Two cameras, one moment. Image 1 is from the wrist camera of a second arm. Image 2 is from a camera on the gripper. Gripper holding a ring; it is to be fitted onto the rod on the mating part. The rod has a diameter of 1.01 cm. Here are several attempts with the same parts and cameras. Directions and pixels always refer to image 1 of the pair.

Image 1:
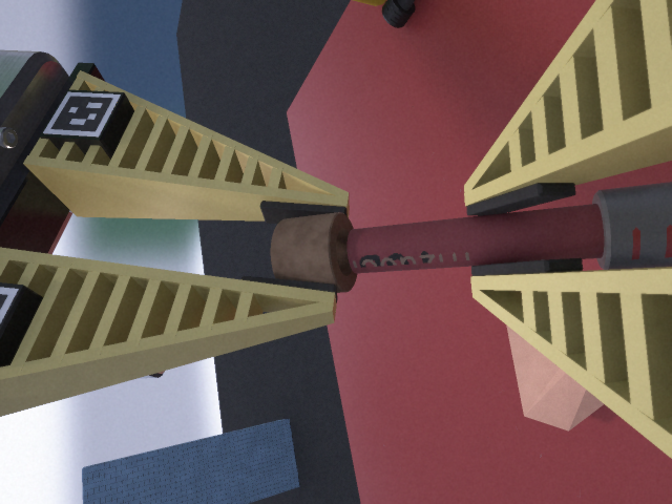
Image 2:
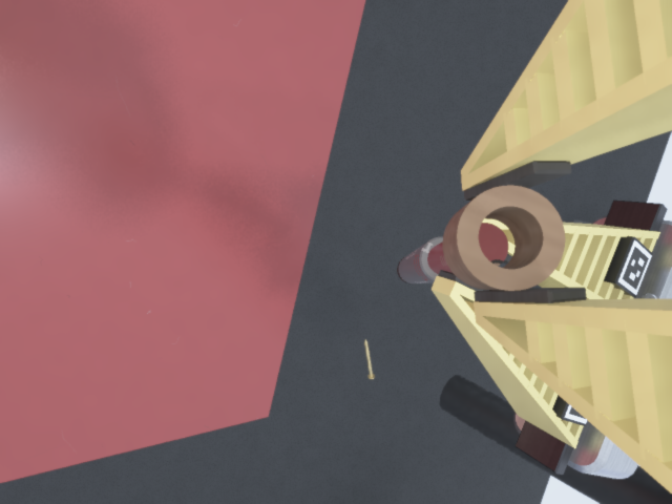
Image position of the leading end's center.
x=345, y=252
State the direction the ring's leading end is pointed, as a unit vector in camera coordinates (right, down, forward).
[0.92, -0.08, -0.38]

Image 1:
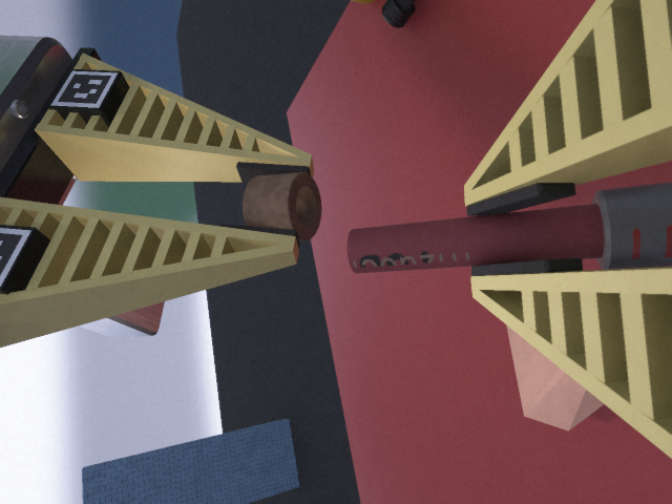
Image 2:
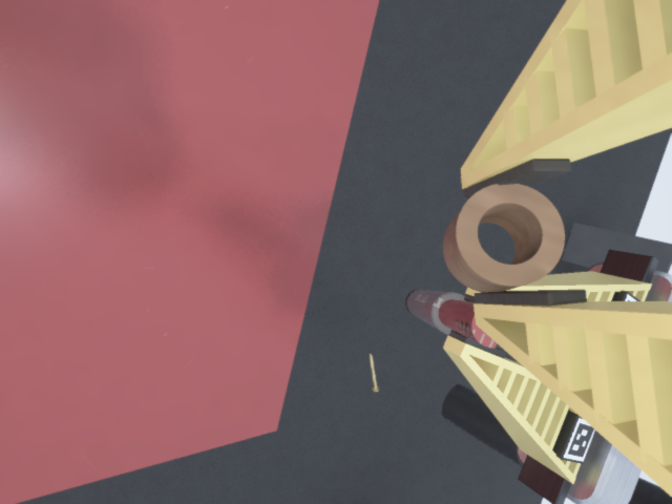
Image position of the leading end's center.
x=306, y=206
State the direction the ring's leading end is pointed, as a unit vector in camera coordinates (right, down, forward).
[0.90, 0.01, -0.43]
